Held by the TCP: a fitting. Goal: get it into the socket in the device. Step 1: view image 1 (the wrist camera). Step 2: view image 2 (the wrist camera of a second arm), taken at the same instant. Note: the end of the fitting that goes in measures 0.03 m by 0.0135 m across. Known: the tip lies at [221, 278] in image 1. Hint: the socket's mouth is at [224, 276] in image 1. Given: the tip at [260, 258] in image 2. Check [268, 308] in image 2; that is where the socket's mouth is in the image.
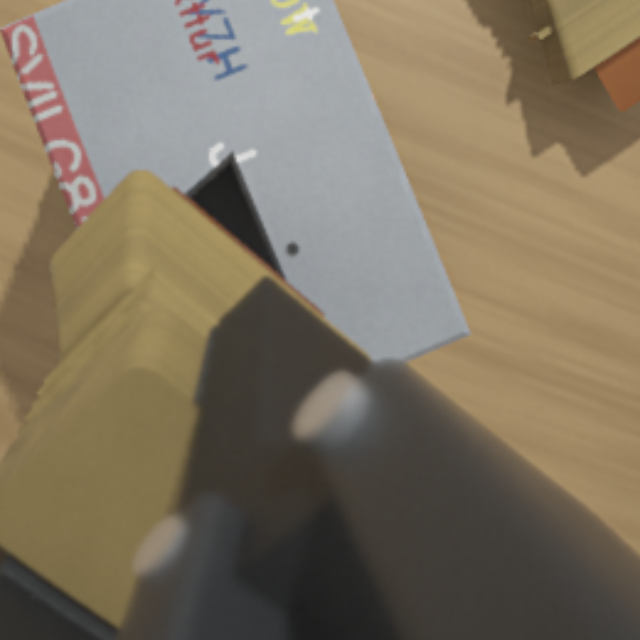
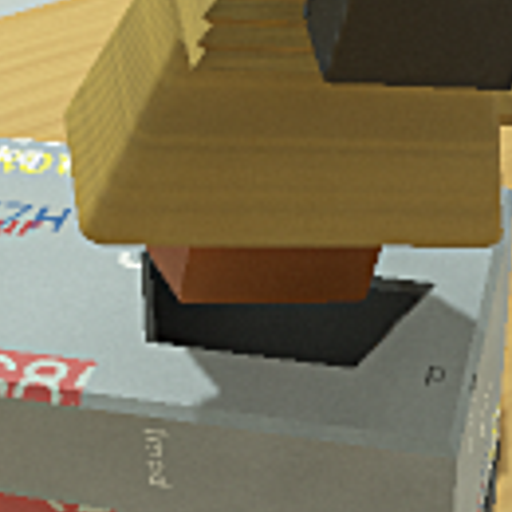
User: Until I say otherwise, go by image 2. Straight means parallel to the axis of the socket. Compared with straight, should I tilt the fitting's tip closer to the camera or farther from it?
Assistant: Closer to the camera.
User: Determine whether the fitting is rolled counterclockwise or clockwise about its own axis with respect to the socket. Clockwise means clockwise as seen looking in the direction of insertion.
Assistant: counterclockwise
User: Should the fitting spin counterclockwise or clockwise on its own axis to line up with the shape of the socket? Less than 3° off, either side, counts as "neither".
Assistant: clockwise
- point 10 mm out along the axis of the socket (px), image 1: [220, 285]
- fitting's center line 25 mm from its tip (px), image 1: [201, 359]
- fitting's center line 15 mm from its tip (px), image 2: [286, 158]
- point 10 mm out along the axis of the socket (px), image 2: [265, 233]
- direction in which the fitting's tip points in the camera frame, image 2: [-0.15, 0.60, 0.78]
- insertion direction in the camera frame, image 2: [0.06, 0.76, 0.65]
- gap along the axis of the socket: 6.6 mm
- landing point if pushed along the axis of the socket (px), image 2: [262, 307]
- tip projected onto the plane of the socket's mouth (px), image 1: [224, 272]
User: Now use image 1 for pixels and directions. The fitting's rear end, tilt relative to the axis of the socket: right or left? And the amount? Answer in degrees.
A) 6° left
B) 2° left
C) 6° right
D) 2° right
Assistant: B
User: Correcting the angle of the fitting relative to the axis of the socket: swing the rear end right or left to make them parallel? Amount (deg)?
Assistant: 2° right
